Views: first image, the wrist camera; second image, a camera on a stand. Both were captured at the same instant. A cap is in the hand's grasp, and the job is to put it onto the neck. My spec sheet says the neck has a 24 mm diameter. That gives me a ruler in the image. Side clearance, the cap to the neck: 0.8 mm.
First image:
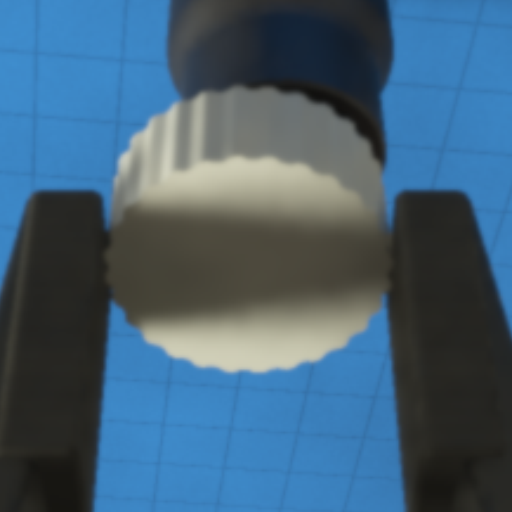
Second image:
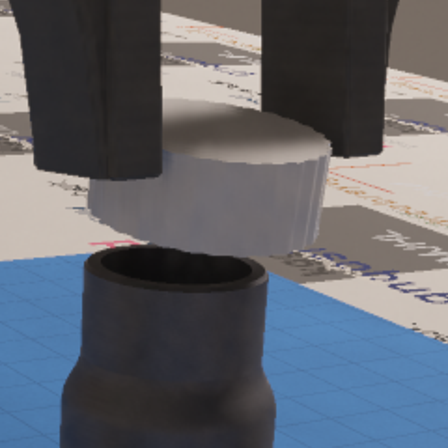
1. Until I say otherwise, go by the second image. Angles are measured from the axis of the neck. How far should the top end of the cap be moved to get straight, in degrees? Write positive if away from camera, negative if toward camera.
+4°
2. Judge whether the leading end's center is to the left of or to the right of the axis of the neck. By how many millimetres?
3 mm right
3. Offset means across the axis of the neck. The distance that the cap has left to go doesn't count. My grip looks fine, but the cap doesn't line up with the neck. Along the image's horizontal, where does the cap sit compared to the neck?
To the right of it.
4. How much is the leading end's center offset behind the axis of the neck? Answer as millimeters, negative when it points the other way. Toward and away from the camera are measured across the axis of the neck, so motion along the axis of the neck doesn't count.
+3
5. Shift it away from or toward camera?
Toward
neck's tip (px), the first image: (283, 160)
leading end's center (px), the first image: (248, 196)
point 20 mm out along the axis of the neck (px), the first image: (287, 298)
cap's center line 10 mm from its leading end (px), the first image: (248, 259)
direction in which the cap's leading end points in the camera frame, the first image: [0.01, -0.52, 0.86]
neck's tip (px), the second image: (176, 265)
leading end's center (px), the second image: (202, 218)
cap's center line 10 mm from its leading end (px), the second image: (212, 142)
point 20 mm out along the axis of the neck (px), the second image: (185, 108)
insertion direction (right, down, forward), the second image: [-0.07, 0.92, 0.38]
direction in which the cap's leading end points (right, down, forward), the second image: [-0.14, 0.88, 0.45]
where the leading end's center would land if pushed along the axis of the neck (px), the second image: (200, 261)
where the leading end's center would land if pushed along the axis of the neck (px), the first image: (248, 159)
